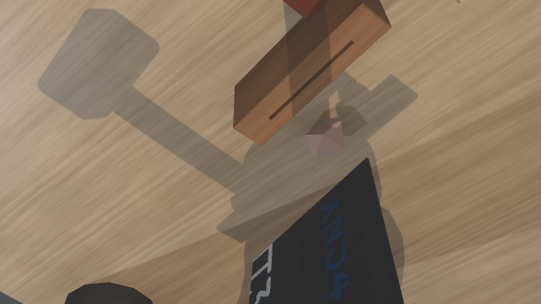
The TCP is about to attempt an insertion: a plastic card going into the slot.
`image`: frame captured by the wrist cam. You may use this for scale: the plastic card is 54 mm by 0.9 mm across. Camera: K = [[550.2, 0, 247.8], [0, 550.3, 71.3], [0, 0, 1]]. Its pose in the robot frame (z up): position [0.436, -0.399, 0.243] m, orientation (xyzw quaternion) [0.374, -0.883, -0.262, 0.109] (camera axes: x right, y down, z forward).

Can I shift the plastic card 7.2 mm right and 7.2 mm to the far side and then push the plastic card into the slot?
Not yet. Tilt the plastic card's tail end 2 degrees right and 11 degrees to the far side, pivoting on its leading end. Then make that move, and guide it straight in.
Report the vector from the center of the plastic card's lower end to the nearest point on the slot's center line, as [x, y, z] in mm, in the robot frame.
[-10.0, -1.8, 0.0]
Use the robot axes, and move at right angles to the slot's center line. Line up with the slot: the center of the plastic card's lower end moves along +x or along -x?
-x
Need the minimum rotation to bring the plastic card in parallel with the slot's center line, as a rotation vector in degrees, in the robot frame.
[-4, -10, 0]
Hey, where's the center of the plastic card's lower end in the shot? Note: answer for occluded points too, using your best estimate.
(307,212)
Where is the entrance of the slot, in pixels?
(309,82)
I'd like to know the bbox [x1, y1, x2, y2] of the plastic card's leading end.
[255, 159, 365, 259]
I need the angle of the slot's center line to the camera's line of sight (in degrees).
35 degrees
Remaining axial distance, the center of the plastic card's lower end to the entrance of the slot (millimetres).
82.9 mm
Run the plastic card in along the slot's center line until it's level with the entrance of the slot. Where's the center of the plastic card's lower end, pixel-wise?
(291,70)
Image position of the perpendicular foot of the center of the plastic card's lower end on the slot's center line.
(332,224)
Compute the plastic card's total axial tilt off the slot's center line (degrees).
11 degrees
